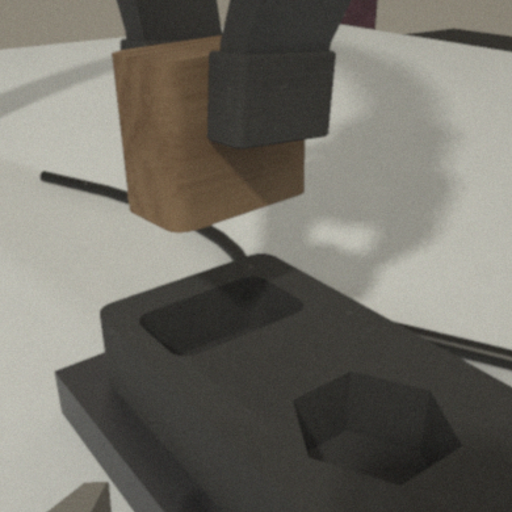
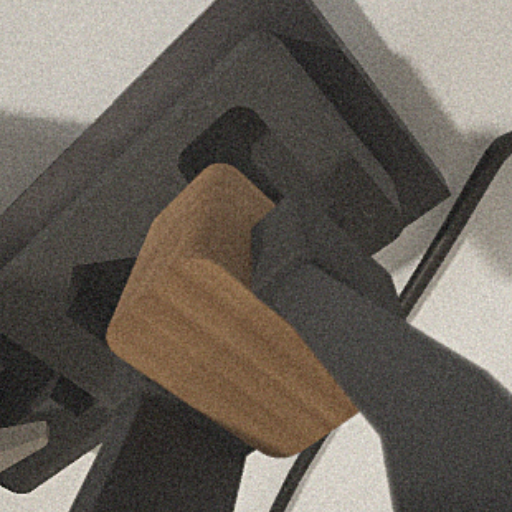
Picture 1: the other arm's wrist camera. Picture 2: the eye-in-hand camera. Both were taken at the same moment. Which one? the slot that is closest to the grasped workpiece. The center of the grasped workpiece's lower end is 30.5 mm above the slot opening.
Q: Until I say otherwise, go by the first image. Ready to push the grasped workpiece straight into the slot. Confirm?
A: Not yet. Turn the grasped workpiece 3.2 deg clockwise, as seen from its tail end. Then guide it straight in.
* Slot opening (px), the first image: (222, 312)
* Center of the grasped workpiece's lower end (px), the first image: (218, 199)
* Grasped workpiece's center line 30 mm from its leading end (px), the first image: (211, 64)
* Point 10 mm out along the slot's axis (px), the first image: (221, 277)
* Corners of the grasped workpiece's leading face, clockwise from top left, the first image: (122, 208), (250, 170), (312, 191), (177, 236)
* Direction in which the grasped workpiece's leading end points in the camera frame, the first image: [0.05, 0.89, 0.45]
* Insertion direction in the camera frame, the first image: [0.04, 0.88, 0.47]
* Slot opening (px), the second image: (263, 192)
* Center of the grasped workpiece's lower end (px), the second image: (254, 259)
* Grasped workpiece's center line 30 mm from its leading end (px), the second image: (244, 354)
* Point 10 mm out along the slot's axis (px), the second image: (261, 211)
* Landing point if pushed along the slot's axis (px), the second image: (263, 193)
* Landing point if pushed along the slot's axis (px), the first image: (222, 312)

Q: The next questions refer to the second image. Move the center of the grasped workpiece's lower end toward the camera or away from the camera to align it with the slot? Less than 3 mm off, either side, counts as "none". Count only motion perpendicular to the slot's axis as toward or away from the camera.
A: none

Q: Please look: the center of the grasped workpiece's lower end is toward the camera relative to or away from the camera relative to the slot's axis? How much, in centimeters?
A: 0.00 cm
